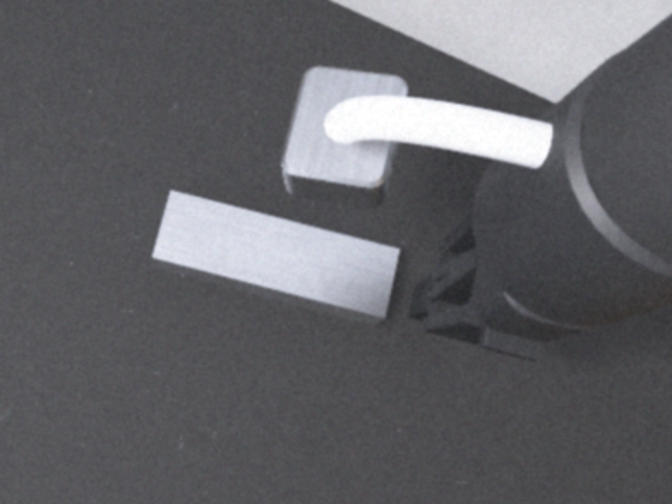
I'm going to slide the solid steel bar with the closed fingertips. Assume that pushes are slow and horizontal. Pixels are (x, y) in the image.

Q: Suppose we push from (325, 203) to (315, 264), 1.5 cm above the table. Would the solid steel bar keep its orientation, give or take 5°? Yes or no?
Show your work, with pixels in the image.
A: In the image, it goes mostly down.
The center of mass is at (272, 258).
The push's line passes right of the center of mass.
Pushing down, right of the center of mass, turns it clockwise.
Answer: No
